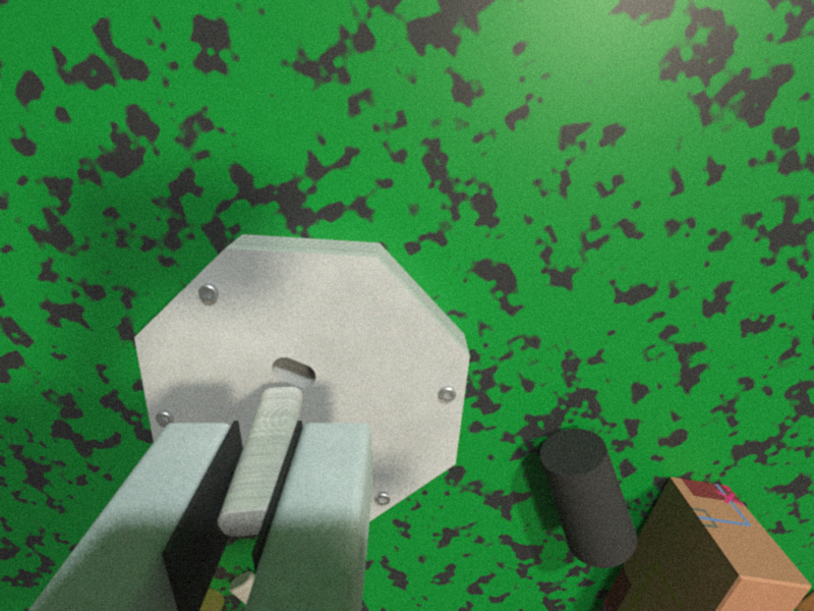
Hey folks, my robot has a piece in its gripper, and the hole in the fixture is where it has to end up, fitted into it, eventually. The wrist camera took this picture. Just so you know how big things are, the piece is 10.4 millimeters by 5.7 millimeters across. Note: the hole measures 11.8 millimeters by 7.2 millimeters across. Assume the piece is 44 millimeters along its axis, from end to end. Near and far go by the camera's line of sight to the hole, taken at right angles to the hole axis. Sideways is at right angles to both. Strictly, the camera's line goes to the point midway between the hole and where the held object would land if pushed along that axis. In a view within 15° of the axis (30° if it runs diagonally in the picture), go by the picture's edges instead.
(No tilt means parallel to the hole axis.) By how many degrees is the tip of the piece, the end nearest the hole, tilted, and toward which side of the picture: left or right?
4° to the left

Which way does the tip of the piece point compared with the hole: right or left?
Left

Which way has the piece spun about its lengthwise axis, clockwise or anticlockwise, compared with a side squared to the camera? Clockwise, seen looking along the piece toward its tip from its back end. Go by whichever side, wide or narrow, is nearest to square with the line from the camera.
anticlockwise

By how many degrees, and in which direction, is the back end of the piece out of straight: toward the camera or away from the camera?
8°, toward the camera

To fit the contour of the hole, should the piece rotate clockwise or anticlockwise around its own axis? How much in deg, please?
clockwise, 26 degrees

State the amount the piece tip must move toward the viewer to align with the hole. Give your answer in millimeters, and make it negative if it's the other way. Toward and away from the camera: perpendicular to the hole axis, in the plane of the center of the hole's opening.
5

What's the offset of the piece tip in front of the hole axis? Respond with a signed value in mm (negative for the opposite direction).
-5

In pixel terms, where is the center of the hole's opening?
(293, 372)

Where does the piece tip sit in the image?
(282, 396)

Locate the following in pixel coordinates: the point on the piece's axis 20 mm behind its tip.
(270, 440)

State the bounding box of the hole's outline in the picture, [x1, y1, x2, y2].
[271, 357, 315, 387]

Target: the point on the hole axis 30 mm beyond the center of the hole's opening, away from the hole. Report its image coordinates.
(261, 449)

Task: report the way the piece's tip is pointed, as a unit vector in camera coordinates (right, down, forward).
[-0.12, -0.30, 0.95]

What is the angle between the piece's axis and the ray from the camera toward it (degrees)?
29 degrees

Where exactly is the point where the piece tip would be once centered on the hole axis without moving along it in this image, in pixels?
(289, 382)

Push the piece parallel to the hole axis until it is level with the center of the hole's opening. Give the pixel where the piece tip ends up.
(286, 386)

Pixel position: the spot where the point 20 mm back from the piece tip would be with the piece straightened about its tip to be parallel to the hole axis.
(260, 448)
